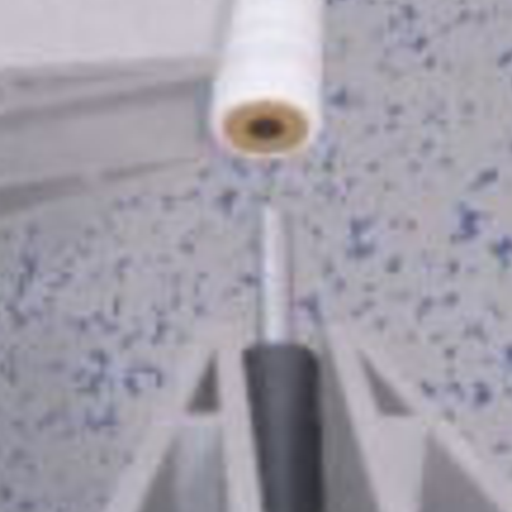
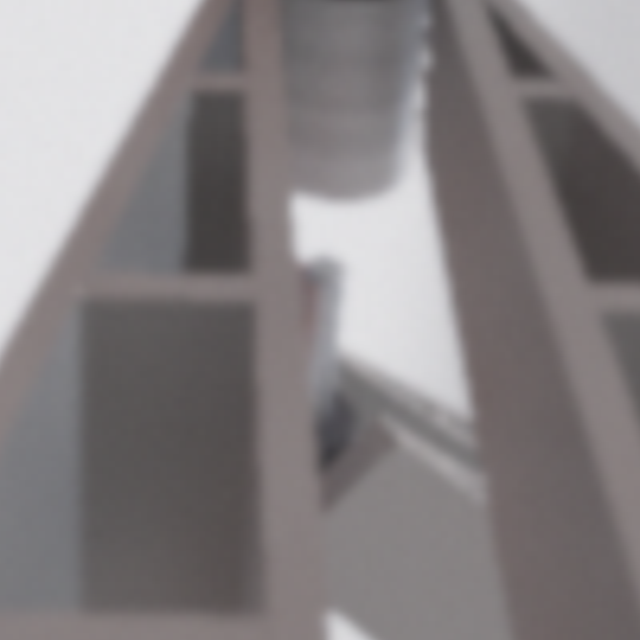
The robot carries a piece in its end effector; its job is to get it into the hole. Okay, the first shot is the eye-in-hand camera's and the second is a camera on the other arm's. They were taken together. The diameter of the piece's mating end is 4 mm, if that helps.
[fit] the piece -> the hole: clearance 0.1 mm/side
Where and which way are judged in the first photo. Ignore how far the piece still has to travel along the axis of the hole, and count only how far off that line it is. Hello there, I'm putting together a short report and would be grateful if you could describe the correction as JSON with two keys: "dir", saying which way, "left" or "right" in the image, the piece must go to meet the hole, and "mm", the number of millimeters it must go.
{"dir": "left", "mm": 1}
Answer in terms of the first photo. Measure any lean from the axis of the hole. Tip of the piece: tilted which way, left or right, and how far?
3° to the left
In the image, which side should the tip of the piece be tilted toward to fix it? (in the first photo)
Right
